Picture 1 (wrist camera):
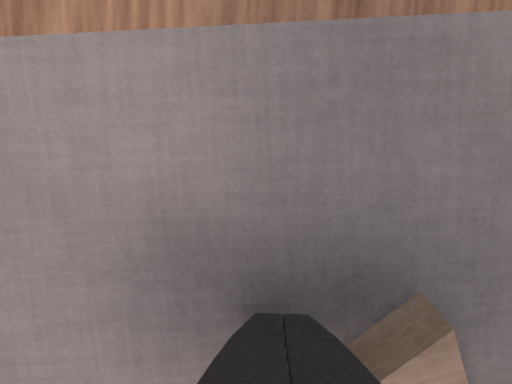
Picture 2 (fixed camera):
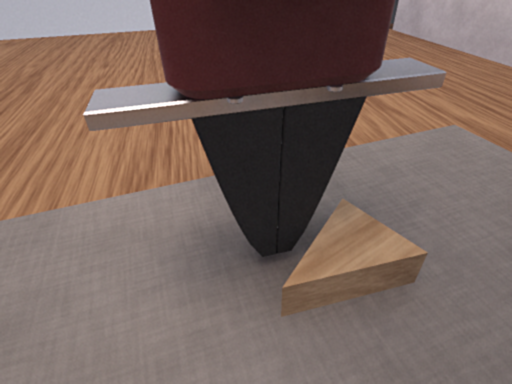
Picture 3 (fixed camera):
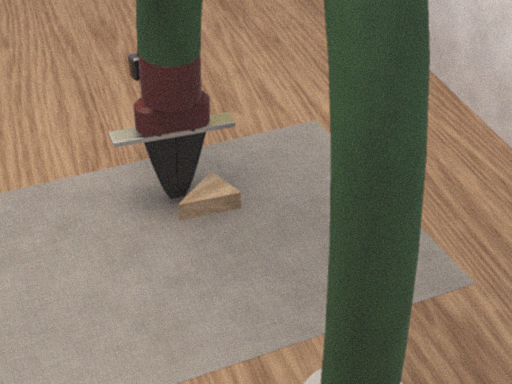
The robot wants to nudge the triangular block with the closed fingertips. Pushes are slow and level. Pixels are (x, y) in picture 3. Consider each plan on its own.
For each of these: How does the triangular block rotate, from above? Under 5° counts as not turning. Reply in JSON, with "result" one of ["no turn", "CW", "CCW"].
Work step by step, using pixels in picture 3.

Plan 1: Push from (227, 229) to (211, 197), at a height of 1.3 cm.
Center of mass: (210, 197)
The line of the push goes through the center of mass.
That leaves almost no lever to turn it.
Answer: {"result": "no turn"}

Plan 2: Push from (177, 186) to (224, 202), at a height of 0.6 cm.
Center of mass: (210, 197)
Looking along the push, its line passes 0.5 cm left of the center of mass.
Pushing on the left turns it clockwise.
Answer: {"result": "CW"}

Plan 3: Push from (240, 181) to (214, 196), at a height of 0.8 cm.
Center of mass: (210, 197)
The line of the push goes through the center of mass.
That leaves almost no lever to turn it.
Answer: {"result": "no turn"}

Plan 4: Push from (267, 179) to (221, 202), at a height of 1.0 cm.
Center of mass: (210, 197)
Looking along the push, its line passes 1.3 cm left of the center of mass.
Pushing on the left turns it clockwise.
Answer: {"result": "CW"}
